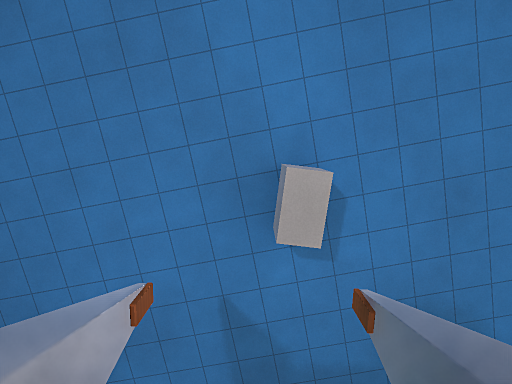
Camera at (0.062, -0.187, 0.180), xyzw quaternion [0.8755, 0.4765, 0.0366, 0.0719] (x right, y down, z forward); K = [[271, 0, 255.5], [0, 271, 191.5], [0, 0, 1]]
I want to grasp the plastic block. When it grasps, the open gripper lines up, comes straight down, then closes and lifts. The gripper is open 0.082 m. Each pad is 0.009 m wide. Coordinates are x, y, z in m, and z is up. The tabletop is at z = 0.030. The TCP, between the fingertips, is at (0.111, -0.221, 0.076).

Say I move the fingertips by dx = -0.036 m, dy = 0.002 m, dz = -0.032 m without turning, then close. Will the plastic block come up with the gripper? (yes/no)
no
